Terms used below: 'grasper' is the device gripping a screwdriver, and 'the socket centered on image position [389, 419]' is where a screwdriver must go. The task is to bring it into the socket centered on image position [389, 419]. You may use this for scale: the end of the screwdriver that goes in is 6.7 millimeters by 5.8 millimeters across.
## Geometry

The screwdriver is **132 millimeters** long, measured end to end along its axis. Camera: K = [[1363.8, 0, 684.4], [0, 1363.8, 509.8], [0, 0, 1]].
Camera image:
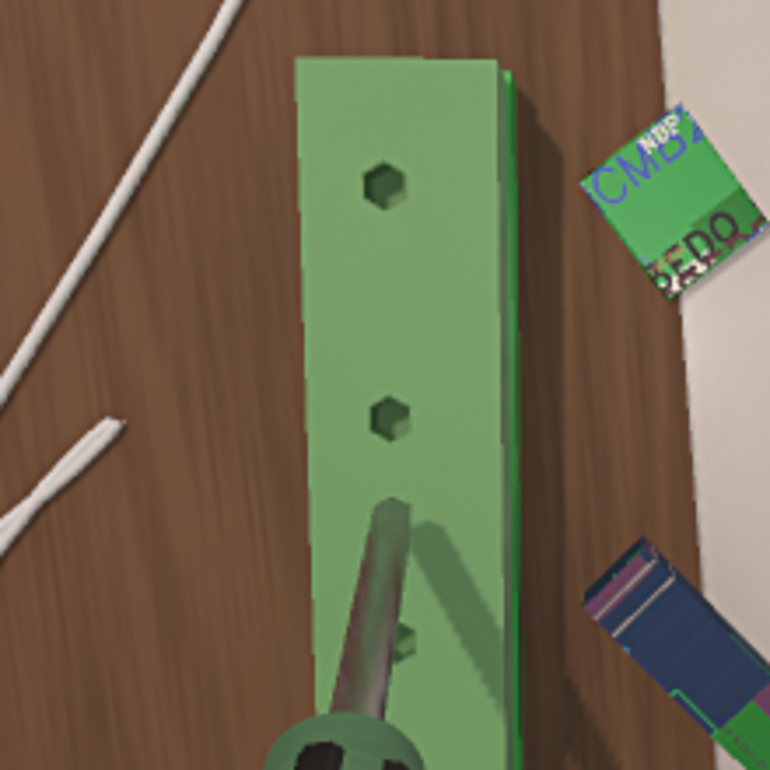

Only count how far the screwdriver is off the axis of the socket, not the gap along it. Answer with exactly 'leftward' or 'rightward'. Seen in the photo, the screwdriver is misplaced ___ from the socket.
rightward
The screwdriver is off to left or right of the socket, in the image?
Right
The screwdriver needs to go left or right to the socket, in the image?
Left
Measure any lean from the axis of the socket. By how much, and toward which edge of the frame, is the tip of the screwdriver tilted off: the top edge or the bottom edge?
18° toward the top edge
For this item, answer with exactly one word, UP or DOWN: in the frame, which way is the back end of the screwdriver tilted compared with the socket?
DOWN
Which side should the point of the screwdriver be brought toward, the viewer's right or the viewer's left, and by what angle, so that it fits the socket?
The viewer's right, 4°
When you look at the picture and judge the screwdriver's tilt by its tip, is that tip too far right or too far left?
The tip is too far left.
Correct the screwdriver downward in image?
No
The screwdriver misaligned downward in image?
Yes
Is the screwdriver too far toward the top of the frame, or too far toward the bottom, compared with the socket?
Too far toward the bottom
